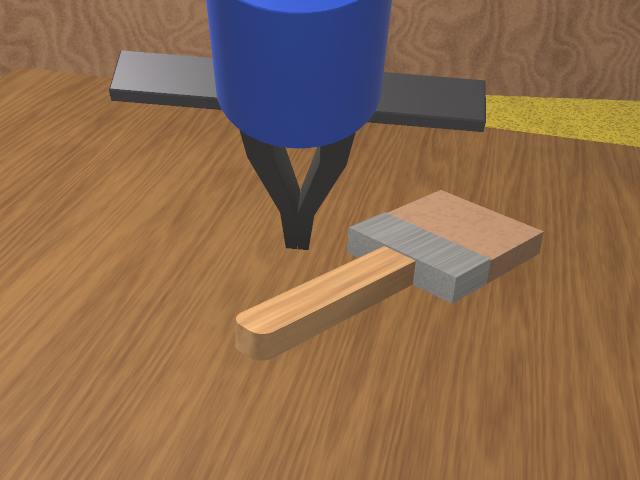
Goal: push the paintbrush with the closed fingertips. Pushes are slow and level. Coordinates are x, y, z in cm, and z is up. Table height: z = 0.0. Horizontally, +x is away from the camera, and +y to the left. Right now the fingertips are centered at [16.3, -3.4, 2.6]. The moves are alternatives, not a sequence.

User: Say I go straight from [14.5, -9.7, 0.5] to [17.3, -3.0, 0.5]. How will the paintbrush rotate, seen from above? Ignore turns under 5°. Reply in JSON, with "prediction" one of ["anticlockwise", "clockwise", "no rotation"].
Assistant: {"prediction": "clockwise"}

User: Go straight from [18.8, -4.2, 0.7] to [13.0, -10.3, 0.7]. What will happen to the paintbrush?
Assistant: It slides, and turns counterclockwise by about 45° (seen from above).

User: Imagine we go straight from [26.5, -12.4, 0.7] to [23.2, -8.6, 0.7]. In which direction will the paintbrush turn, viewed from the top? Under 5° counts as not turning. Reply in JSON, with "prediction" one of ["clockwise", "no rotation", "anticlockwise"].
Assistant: {"prediction": "anticlockwise"}

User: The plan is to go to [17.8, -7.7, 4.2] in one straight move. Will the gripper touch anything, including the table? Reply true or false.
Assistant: false

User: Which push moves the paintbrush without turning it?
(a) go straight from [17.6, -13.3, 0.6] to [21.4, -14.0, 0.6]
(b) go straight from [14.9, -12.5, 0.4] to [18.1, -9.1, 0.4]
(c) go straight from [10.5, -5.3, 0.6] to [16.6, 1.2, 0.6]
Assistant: (b)

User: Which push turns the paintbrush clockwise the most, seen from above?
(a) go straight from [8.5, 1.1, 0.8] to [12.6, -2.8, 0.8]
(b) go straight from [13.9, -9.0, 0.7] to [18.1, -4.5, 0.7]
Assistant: (b)
